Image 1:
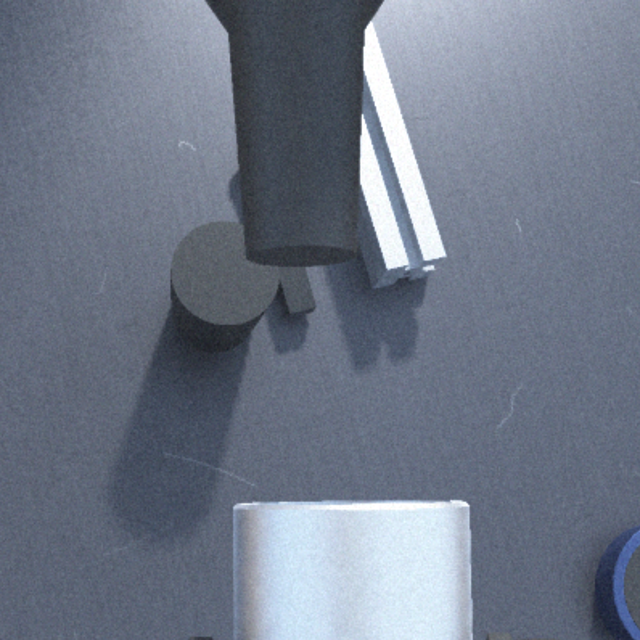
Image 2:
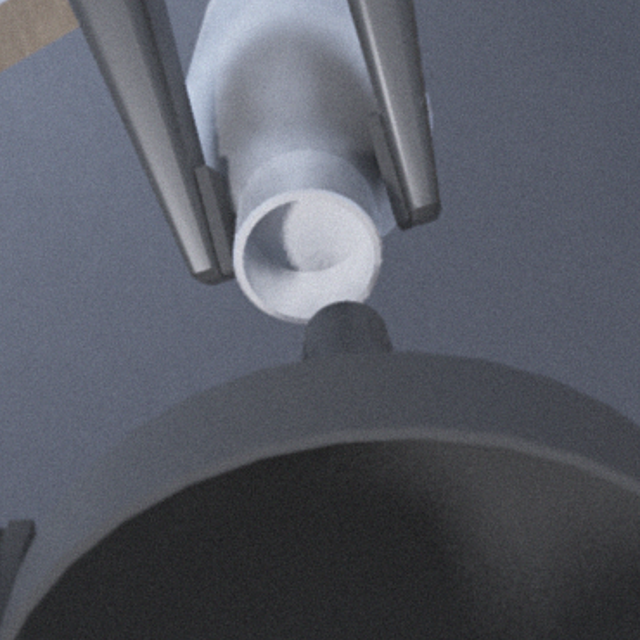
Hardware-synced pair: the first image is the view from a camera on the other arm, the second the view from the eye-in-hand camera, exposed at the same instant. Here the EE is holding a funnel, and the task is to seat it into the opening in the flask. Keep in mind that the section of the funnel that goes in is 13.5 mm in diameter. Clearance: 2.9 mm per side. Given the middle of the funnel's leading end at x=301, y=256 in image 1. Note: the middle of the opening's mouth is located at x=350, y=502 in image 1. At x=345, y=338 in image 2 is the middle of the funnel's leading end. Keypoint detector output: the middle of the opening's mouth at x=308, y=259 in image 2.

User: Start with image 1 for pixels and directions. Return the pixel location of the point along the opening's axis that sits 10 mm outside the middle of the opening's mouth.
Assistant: x=348, y=396

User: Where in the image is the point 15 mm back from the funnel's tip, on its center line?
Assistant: x=298, y=104

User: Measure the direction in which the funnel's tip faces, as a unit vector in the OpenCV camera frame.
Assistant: [0.02, 1.00, -0.05]

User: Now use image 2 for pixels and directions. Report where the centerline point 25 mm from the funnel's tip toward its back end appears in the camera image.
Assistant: x=356, y=447

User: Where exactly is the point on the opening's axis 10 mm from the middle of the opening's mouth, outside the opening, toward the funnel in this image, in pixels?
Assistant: x=309, y=290

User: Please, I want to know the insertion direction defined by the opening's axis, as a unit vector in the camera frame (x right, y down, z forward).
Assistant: [-0.01, -0.40, 0.92]

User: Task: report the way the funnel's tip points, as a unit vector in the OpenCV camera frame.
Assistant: [-0.02, -0.38, 0.92]

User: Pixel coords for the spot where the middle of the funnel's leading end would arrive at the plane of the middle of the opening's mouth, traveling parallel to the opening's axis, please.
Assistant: x=339, y=258

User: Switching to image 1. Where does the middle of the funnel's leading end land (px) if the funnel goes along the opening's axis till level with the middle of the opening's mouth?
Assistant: x=304, y=502

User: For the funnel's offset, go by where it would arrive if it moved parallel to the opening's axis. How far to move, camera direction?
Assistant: 1 mm toward the camera.

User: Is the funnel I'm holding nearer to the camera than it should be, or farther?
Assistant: It's farther than it should be.

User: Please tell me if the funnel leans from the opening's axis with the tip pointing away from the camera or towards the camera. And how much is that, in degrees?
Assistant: 1 deg away

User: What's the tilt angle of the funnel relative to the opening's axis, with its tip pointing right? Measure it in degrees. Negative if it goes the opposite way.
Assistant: 1

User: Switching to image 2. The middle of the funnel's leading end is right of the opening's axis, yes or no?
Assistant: Yes

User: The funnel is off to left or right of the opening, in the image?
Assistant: Right
